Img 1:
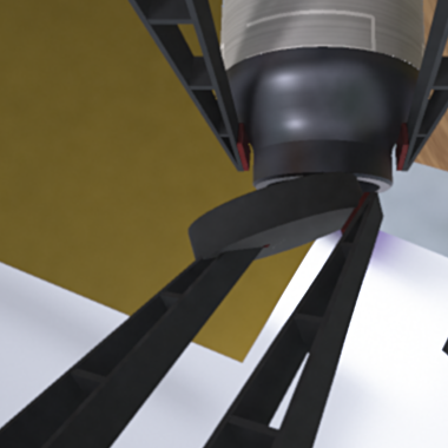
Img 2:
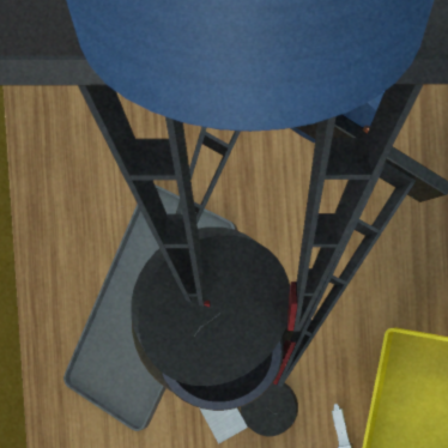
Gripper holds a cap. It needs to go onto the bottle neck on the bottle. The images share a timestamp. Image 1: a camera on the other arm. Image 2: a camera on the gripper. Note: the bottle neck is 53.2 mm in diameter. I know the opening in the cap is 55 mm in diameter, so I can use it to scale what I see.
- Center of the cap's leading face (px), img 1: (274, 206)
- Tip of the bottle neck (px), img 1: (322, 188)
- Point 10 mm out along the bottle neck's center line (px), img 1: (322, 214)
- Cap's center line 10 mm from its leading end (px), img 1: (283, 234)
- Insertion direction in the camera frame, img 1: [0.00, -0.98, 0.21]
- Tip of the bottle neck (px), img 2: (220, 355)
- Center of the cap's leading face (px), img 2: (208, 303)
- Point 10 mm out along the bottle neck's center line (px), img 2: (221, 365)
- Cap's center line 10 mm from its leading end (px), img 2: (217, 313)
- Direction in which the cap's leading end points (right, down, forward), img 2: [-0.40, -0.43, 0.81]
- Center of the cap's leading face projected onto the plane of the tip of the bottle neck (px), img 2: (207, 296)
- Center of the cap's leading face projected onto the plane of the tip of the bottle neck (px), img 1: (275, 178)
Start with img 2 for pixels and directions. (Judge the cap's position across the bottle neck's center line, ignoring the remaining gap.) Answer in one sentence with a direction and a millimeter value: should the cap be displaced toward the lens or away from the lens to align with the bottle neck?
It should be displaced 26 mm away from the lens.
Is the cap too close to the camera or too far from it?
Too close
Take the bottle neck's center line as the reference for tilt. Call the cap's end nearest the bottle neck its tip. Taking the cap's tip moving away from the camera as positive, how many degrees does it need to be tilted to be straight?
8°
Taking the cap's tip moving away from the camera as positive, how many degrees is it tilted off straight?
-8°
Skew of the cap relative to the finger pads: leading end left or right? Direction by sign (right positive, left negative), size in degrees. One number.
-24
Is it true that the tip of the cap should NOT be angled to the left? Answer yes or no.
yes
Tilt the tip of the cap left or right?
Right
